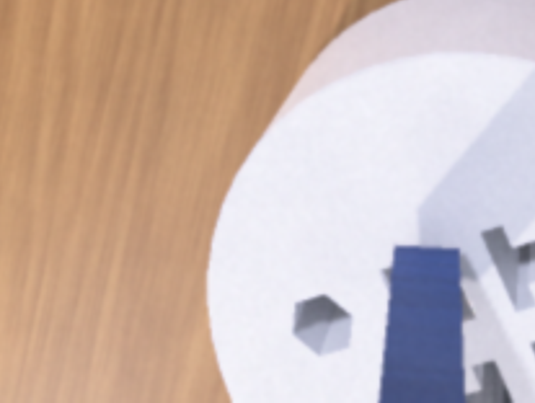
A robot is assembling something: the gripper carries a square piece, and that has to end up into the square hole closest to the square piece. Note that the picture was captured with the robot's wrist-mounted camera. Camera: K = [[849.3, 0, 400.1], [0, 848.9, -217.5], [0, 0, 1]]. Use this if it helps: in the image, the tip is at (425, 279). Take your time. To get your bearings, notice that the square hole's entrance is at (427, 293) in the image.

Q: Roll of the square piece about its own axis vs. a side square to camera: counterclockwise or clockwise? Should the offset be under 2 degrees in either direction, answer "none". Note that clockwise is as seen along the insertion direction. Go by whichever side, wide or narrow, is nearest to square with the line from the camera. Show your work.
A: Across its tip, its midline runs from (392, 277) to (458, 281)
Square to the camera, that would run from (392, 277) to (458, 281)
So it's rolled about 0°
Final answer: none
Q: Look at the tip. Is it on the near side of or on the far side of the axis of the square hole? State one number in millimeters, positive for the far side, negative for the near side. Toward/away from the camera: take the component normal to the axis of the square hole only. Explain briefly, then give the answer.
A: Tip at (425, 279), square hole at (427, 293)
Gap along the axis ≈ 3.6 mm
Pushed straight in, it lands at (428, 267)
Its miss has a component of 25.1 px to the near side
Scale that way ≈ 4.37 px/mm
Offset = 25.1 / 4.37 = 5.7 mm
Final answer: -5.7
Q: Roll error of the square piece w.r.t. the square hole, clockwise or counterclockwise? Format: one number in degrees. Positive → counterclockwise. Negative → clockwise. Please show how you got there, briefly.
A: Across its tip, its midline runs from (392, 277) to (458, 281)
Matched to the square hole, that would run from (395, 291) to (456, 266)
So it's rolled about 25° clockwise
Final answer: -25
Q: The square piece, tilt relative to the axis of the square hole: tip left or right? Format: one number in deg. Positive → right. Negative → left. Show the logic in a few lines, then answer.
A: Tip at (425, 279)
30 mm back along its center line: (422, 383)
If it were straight, that would be at (399, 396)
The difference has a component of 19.6 px right
At about 5.99 px/mm, that's 19.6 / 5.99 = 3.3 mm
Its rear end leans asin(3.3 / 30) = 6° that way, so its tip points left
Final answer: -6
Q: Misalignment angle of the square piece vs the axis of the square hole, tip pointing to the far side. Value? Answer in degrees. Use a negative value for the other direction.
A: 7
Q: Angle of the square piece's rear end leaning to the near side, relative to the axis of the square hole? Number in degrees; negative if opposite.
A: 7
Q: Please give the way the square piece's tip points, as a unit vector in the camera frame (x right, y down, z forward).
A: [0.05, 0.00, 1.00]
